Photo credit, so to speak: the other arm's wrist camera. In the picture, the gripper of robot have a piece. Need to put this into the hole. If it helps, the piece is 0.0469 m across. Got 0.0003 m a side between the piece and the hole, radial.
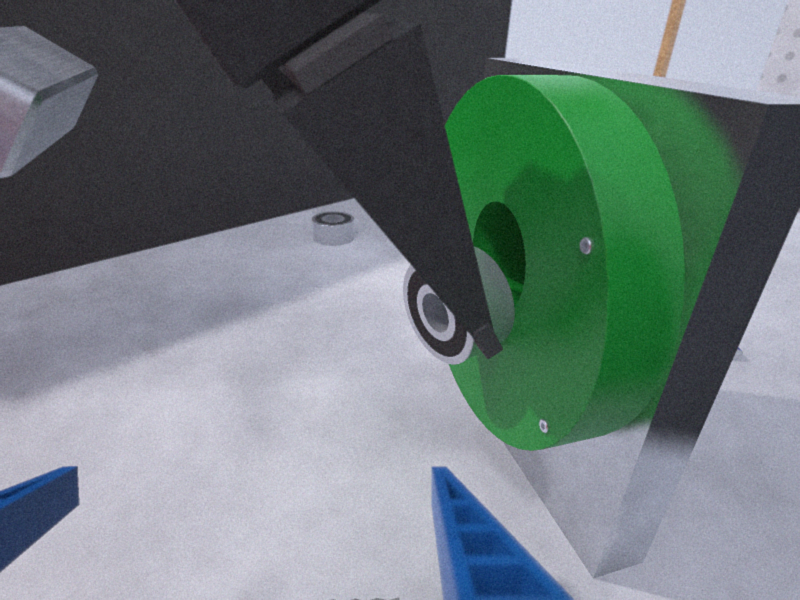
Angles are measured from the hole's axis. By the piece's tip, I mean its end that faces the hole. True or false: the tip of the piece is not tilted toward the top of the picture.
False

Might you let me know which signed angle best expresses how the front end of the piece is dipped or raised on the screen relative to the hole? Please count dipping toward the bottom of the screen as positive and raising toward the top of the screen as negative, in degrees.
-12°

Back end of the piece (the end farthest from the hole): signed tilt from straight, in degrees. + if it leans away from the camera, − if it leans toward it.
-14°

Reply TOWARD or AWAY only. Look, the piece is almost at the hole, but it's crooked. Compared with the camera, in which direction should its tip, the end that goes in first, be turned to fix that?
TOWARD

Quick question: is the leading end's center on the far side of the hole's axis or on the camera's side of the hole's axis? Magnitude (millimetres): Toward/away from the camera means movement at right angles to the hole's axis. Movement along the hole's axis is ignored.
9 mm to the far side

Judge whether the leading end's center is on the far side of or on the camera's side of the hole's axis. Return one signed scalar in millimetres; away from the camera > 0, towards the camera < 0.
+9
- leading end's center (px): (475, 295)
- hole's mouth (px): (496, 257)
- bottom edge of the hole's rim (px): (502, 312)
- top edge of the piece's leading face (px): (460, 245)
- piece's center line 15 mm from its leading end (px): (449, 307)
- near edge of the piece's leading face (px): (510, 290)
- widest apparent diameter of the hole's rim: 111 px
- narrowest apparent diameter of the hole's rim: 52 px
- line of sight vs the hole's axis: 63°
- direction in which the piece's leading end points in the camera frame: [0.81, -0.32, 0.49]
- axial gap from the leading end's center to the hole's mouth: 8 mm
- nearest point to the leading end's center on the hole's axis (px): (480, 259)
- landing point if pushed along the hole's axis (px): (490, 293)
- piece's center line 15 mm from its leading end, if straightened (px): (443, 299)
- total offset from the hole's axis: 18 mm
